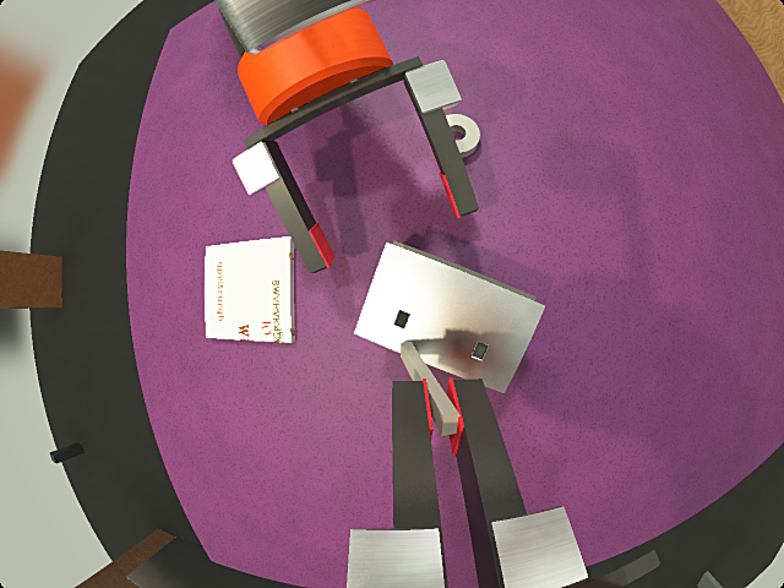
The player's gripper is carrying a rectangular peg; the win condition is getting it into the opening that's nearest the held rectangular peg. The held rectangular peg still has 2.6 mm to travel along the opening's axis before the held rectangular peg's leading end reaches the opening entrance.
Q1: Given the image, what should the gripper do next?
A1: Tilt the rectangular peg's back end 22° left and 6° up in the image, pivoting on its tip. Twist it 20° clockwise, as seen from its back end. Shift the rectangular peg 0.0028 m left and 0.0159 m up in the image. Then slide it straight in.
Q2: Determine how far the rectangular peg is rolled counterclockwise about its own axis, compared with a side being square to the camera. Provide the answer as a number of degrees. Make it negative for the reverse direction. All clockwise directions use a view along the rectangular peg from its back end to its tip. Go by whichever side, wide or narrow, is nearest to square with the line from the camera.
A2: -29
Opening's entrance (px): [401, 319]
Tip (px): [405, 349]
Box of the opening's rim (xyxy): [393, 310, 409, 328]
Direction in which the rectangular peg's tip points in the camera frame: [-0.18, -0.22, 0.96]
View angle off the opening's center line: 15°
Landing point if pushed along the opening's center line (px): [406, 347]
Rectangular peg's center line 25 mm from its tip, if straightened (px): [397, 364]
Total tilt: 23°
